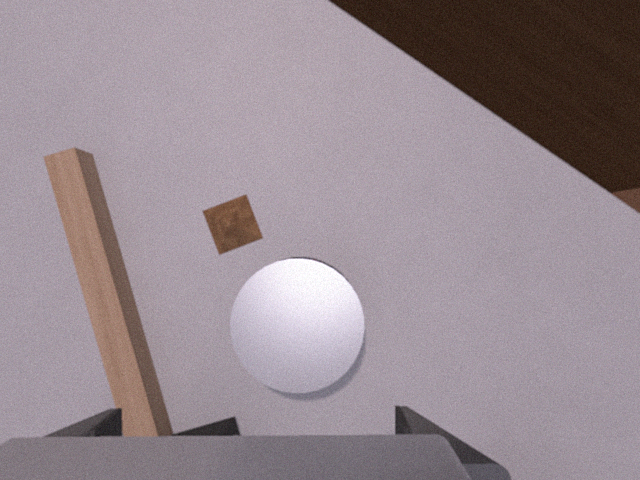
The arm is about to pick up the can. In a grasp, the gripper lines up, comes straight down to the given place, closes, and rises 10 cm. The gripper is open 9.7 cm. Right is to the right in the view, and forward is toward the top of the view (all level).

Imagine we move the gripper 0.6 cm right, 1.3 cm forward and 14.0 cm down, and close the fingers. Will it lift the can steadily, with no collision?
Yes.
